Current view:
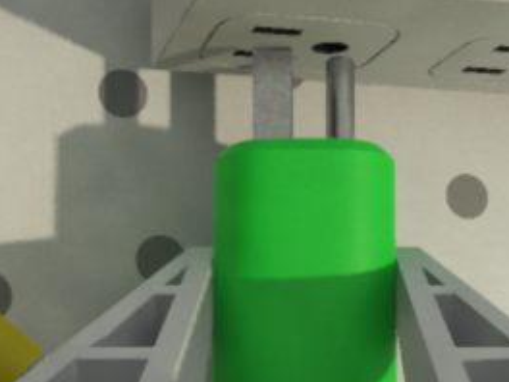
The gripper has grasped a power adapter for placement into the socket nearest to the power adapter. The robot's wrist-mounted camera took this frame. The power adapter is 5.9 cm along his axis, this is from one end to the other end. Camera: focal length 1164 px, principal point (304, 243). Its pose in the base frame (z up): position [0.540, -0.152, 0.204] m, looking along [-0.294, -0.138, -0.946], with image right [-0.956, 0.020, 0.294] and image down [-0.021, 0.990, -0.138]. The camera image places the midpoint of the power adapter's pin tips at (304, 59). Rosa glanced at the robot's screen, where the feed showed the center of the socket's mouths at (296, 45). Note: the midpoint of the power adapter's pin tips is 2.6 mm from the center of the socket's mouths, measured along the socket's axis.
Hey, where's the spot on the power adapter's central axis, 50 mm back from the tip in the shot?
(304, 363)
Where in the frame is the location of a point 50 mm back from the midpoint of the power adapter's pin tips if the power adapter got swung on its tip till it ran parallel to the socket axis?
(310, 363)
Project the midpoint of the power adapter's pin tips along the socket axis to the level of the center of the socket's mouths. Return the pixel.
(304, 44)
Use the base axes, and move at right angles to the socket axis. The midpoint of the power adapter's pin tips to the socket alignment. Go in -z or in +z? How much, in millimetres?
-z, 0.8 mm
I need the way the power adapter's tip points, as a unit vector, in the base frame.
[-0.02, -1.00, 0.01]
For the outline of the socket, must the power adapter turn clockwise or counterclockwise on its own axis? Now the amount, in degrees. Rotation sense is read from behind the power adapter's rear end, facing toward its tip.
Clockwise, 17.1°
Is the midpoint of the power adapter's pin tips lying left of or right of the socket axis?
Right
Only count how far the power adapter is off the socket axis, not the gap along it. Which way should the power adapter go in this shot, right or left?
It should go left.
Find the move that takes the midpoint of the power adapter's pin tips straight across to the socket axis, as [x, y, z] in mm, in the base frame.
[1.1, 0.0, -0.8]
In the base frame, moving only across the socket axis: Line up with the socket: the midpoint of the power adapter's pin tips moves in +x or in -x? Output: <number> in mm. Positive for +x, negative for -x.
1.1
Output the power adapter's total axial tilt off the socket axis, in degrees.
1.2°
